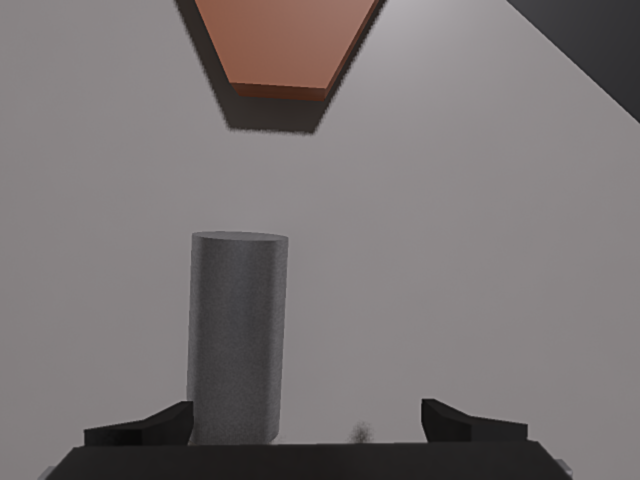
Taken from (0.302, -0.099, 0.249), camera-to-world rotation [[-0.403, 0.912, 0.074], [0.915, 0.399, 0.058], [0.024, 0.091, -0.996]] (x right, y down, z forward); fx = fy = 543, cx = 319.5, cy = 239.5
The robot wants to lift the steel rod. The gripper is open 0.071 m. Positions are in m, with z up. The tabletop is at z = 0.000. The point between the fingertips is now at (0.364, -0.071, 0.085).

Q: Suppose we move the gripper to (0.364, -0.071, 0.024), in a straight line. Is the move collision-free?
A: No
